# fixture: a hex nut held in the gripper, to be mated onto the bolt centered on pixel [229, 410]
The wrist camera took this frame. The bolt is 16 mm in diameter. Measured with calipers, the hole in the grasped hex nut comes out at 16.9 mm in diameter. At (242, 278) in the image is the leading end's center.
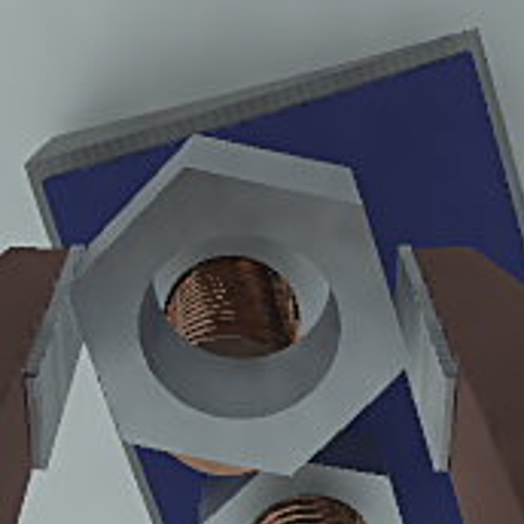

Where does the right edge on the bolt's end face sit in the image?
(302, 410)
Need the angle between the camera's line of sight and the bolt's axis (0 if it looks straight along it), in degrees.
24 degrees
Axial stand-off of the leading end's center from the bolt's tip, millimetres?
1 mm
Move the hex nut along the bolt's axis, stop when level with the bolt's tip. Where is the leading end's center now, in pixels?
(242, 275)
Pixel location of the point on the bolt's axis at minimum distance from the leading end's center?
(229, 413)
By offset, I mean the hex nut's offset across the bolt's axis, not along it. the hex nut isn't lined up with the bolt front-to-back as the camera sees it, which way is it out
forward, toward the camera
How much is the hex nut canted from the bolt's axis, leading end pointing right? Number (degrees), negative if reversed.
+1
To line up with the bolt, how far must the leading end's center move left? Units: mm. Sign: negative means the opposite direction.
+1
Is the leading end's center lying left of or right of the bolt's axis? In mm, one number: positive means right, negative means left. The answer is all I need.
+1
